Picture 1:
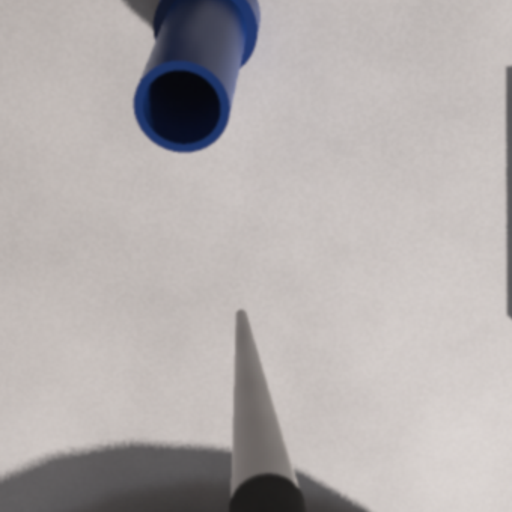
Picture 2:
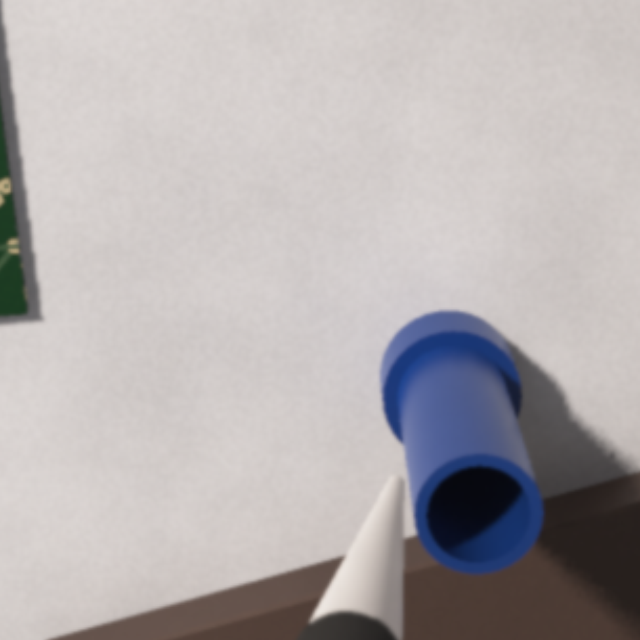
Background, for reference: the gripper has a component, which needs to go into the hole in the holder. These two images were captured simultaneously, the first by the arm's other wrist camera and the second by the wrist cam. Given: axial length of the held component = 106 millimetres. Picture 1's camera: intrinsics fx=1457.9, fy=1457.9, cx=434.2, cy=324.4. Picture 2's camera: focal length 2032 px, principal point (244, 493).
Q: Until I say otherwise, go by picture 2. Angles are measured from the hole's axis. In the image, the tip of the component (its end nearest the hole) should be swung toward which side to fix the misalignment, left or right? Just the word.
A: left
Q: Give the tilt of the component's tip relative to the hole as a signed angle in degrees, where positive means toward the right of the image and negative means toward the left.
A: +6°
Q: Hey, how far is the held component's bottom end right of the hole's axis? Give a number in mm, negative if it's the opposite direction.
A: -7.6
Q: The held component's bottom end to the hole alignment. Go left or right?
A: right
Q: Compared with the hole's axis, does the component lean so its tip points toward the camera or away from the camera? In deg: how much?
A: away, 3°
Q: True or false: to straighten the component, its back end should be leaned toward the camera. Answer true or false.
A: false
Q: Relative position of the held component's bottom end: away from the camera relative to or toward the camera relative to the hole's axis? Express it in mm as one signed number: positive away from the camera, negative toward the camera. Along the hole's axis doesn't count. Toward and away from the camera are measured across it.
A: -18.5
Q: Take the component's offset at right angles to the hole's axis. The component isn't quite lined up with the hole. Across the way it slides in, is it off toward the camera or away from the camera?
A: toward
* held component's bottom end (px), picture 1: (241, 314)
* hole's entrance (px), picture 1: (181, 107)
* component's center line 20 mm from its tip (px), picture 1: (251, 391)
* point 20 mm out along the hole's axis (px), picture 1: (168, 152)
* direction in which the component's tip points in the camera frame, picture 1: [-0.18, -0.48, 0.86]
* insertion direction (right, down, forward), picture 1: [-0.06, -0.45, 0.89]
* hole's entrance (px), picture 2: (478, 514)
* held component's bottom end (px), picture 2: (396, 482)
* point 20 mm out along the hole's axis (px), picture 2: (493, 582)
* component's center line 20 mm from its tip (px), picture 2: (377, 553)
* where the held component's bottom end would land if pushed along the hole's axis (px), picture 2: (382, 371)
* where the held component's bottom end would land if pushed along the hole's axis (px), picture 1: (254, 212)
